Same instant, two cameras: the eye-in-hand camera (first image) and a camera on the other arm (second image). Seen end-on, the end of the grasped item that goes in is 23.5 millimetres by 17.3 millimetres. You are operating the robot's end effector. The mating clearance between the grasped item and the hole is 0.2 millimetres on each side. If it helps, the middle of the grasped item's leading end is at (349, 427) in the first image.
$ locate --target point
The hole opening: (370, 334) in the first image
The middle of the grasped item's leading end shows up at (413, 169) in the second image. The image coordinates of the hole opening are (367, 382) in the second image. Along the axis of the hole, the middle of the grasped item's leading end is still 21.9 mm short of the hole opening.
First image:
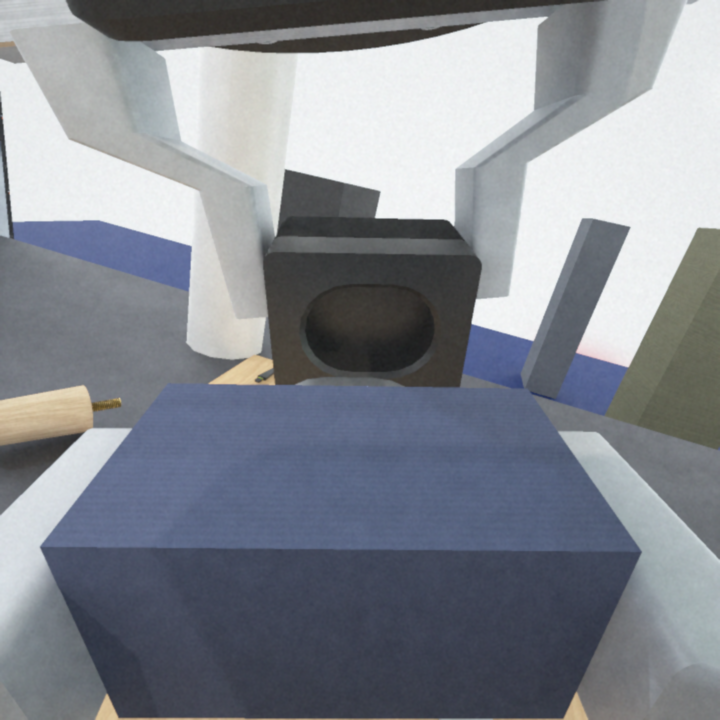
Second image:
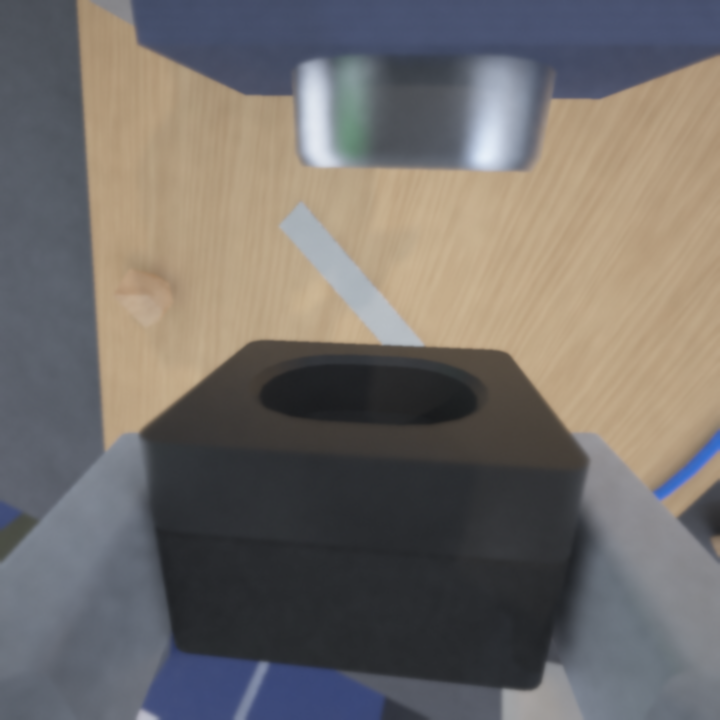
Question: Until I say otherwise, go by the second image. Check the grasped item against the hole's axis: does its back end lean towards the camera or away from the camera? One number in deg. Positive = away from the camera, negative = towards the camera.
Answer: -5.4
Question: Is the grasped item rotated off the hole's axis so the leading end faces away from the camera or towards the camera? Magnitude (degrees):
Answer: Away, 5.4°
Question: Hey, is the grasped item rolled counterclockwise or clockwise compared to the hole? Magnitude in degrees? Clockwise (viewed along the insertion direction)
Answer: 0.0°
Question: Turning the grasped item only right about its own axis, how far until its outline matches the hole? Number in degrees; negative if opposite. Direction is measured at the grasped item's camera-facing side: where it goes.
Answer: 0.0
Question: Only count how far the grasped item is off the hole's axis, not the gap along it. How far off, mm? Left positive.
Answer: -4.0 mm
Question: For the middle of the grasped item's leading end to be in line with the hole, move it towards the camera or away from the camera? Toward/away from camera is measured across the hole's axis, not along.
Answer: Towards
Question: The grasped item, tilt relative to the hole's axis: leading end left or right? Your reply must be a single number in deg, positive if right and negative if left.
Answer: -0.8
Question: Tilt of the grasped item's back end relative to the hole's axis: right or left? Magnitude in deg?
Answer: Right, 0.8°
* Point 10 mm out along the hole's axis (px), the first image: (373, 364)
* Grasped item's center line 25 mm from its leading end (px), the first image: (345, 592)
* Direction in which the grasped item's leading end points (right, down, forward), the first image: [-0.01, -0.45, 0.89]
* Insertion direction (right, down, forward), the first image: [-0.02, -0.53, 0.84]
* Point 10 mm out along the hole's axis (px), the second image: (369, 292)
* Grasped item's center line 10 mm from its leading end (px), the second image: (421, 47)
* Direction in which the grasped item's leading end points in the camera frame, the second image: [-0.02, 0.91, 0.41]
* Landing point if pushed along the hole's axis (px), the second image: (403, 375)
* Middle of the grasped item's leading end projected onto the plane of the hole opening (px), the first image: (348, 348)
